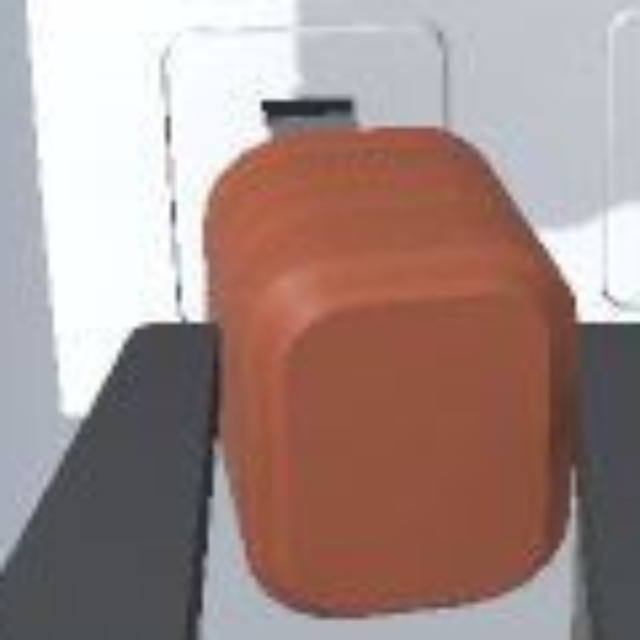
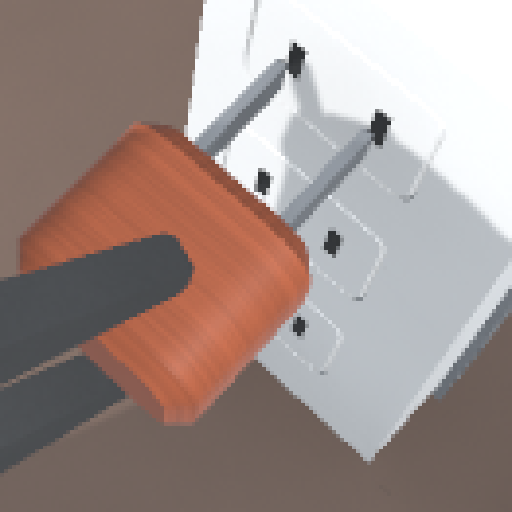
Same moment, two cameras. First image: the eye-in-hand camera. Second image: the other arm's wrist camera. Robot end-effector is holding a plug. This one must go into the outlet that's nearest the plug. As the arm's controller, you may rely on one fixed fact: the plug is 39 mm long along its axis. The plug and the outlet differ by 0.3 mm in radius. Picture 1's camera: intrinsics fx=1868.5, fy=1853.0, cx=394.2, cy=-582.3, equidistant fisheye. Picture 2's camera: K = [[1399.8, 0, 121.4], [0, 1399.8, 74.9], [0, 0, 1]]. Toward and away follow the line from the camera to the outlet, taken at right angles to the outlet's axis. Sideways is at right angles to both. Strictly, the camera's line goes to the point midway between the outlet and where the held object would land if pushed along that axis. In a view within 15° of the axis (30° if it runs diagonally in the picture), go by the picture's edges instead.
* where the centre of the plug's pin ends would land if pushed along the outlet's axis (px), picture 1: (310, 186)
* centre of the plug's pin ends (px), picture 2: (323, 104)
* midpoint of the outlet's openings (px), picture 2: (336, 94)
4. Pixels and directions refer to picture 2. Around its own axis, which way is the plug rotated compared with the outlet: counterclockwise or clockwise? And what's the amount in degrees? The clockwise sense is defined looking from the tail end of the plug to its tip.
clockwise, 1°
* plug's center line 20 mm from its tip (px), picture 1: (359, 316)
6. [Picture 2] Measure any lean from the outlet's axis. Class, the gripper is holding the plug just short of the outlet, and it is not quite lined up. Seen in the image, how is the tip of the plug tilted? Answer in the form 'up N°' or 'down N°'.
up 2°
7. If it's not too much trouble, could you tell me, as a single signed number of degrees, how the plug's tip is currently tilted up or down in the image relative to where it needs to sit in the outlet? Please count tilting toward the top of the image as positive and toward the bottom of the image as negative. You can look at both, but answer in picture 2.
+2°
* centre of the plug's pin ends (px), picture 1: (311, 198)
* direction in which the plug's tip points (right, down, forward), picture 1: [-0.20, 0.00, 0.98]
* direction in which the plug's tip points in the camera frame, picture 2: [0.69, -0.67, 0.28]
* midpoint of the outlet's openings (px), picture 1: (311, 185)
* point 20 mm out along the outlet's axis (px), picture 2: (220, 205)
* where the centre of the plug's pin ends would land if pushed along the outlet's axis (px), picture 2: (336, 93)
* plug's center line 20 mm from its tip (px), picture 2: (207, 225)
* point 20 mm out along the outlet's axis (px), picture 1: (326, 306)
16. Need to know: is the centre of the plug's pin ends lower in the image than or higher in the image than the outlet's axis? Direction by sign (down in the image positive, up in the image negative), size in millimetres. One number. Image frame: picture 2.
0
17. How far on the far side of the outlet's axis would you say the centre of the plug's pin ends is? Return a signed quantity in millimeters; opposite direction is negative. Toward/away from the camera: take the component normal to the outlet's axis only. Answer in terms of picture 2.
0
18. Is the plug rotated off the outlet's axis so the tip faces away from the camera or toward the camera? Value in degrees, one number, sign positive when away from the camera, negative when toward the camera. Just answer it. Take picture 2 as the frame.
-6
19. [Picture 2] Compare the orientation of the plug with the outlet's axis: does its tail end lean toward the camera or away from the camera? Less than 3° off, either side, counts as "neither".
away
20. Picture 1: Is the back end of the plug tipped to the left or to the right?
right
